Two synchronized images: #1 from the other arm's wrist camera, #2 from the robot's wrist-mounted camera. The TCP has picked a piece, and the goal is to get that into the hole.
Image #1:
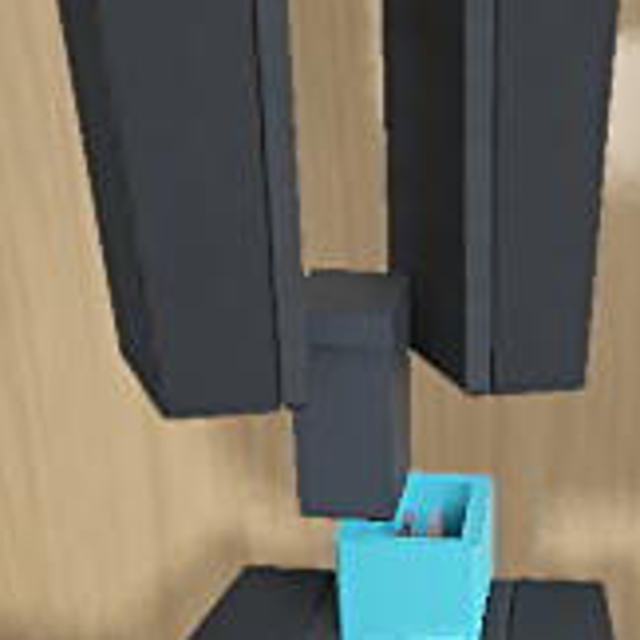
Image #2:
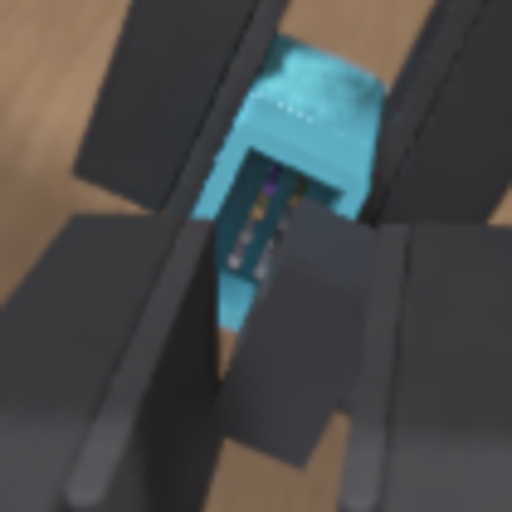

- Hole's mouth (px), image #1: x=417, y=506
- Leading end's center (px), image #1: x=358, y=493
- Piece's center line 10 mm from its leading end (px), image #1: x=352, y=353
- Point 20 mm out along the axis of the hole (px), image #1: x=412, y=214
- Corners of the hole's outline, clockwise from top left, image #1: x=378, y=476, x=473, y=481, x=461, y=539, x=356, y=534
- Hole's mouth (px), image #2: x=262, y=240
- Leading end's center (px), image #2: x=314, y=282
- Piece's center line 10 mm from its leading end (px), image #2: x=300, y=342
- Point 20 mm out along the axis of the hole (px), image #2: x=222, y=364
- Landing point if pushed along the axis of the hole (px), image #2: x=314, y=279
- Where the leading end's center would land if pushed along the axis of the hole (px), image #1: x=358, y=498
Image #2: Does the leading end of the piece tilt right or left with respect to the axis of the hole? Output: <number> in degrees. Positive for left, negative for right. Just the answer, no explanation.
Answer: 0.0
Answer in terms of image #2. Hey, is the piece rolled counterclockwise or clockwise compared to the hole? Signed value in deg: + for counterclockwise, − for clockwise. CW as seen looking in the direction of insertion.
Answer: 0.1
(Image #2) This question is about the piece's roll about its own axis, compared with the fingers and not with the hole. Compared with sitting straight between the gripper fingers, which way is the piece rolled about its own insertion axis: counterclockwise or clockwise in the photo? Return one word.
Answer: clockwise
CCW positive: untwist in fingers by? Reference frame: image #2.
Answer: +25.0°
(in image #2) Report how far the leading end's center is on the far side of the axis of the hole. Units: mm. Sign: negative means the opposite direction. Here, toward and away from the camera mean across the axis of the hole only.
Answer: 1.8
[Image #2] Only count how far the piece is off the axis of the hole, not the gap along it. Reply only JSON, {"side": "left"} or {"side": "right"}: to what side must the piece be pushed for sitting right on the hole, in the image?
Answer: {"side": "left"}
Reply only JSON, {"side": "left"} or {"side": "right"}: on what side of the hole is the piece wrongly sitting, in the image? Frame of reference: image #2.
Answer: {"side": "right"}
